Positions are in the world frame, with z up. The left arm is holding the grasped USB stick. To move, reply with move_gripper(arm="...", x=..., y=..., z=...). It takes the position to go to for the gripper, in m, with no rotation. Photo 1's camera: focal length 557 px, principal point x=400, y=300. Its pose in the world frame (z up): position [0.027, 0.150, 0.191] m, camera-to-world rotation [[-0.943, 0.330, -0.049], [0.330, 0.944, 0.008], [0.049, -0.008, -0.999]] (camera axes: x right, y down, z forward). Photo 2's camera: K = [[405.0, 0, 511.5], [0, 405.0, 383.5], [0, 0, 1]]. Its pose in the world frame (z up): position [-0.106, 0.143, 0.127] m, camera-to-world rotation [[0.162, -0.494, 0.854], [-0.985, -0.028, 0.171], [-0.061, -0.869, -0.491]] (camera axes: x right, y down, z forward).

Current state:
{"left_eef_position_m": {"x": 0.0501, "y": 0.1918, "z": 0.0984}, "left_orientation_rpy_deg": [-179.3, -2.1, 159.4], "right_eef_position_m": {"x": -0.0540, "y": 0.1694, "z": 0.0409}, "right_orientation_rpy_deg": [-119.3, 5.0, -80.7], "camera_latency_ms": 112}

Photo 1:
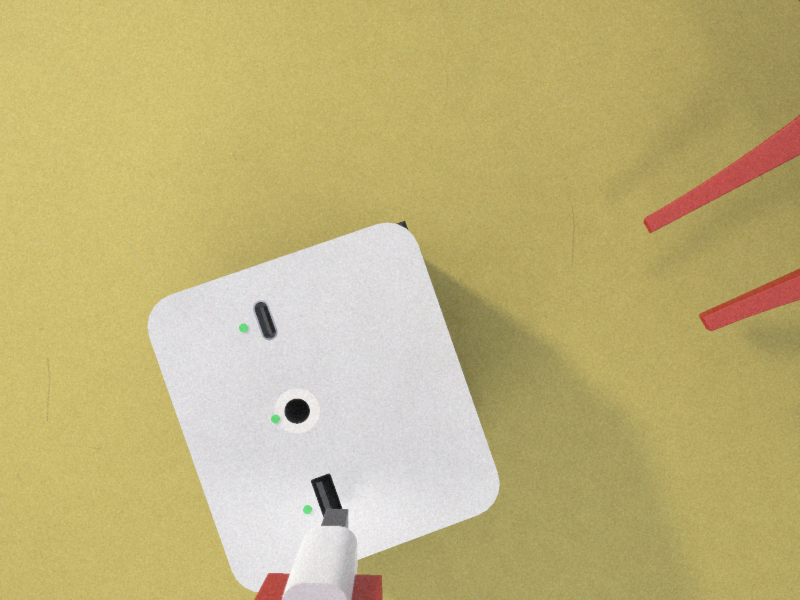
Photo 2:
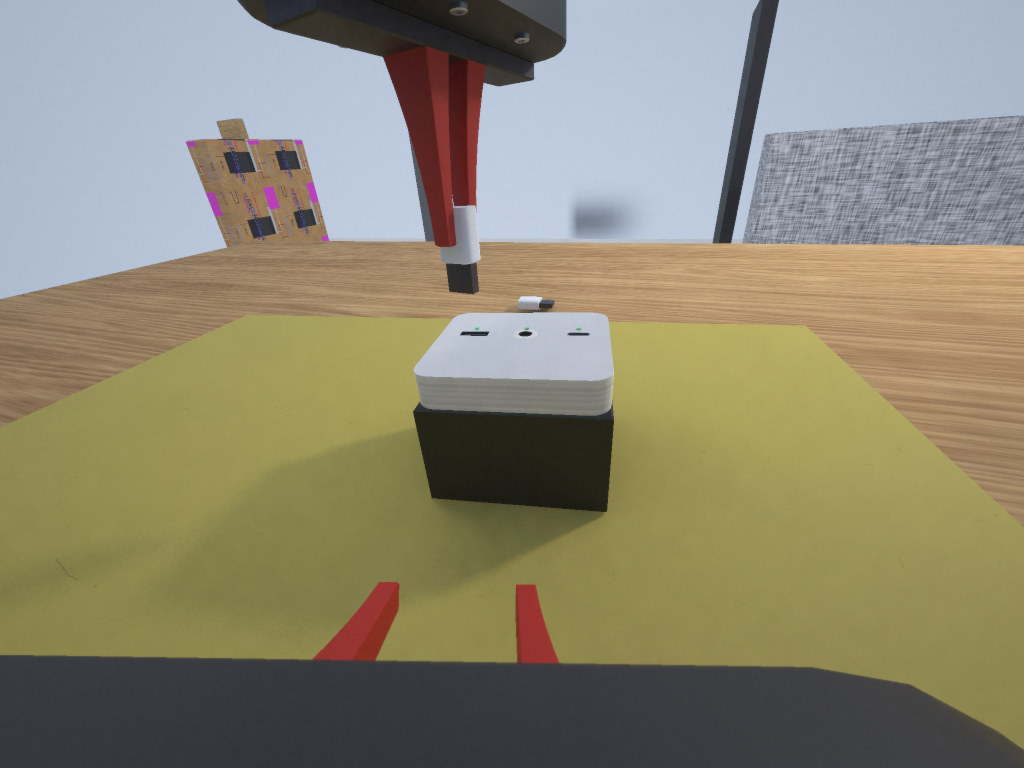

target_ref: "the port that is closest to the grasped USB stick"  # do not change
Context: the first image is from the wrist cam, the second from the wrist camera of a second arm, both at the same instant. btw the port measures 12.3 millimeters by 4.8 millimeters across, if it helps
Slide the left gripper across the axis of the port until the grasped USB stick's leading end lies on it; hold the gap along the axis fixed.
move_gripper(arm="left", x=0.0528, y=0.1902, z=0.0984)

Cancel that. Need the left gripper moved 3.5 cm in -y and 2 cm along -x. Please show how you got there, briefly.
Now at {"x": 0.0501, "y": 0.1918, "z": 0.0984}
Move by {"x": -0.0200, "y": -0.0350, "z": 0.0000}
x: 0.0501 - 0.0200 = 0.0301
y: 0.1918 - 0.0350 = 0.1568
z: 0.0984 + 0.0000 = 0.0984
Answer: move_gripper(arm="left", x=0.0301, y=0.1568, z=0.0984)
